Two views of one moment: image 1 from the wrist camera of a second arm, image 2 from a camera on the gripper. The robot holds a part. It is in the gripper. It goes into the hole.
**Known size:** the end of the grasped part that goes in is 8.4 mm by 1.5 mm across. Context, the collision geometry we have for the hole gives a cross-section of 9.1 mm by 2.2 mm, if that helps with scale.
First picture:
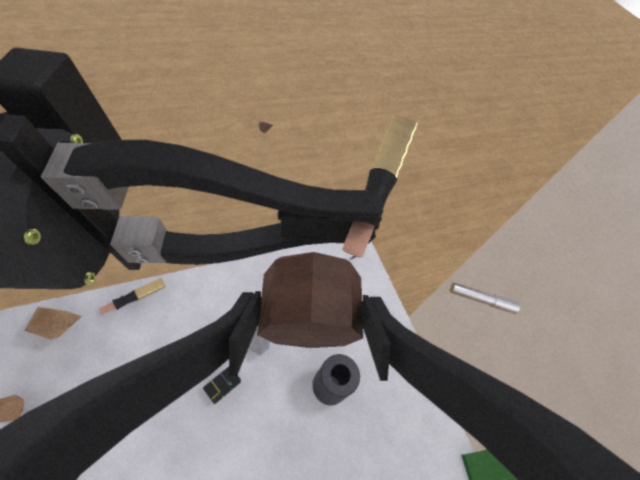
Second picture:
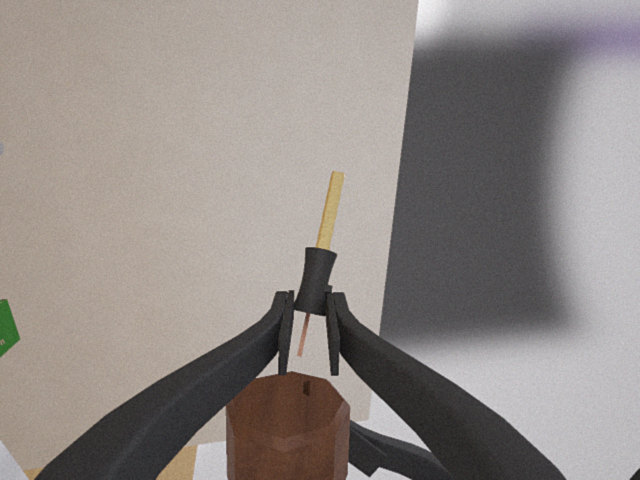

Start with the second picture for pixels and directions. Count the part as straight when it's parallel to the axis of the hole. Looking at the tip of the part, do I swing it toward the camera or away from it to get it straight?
Away
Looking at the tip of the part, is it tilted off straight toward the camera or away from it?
Toward
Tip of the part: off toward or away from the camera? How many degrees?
Toward, 21°
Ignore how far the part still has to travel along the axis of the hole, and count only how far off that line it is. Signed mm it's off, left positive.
2.6 mm
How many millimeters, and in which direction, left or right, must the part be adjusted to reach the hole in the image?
2.6 mm, right
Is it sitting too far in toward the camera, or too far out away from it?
Too far out away from it
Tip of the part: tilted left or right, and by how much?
Left by 11°
